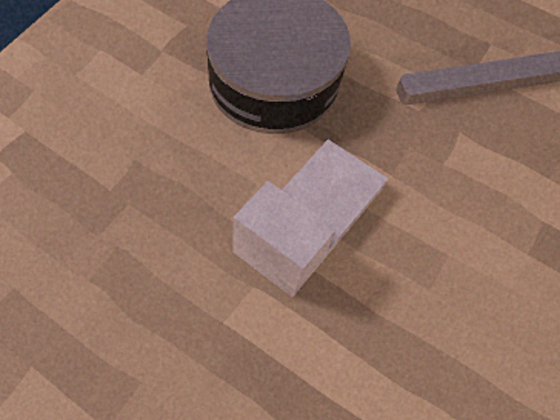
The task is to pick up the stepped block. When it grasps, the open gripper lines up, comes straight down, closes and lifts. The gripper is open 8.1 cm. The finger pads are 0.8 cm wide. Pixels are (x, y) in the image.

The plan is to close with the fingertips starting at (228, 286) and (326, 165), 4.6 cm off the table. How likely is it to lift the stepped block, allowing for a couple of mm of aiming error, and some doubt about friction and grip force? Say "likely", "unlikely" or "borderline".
unlikely
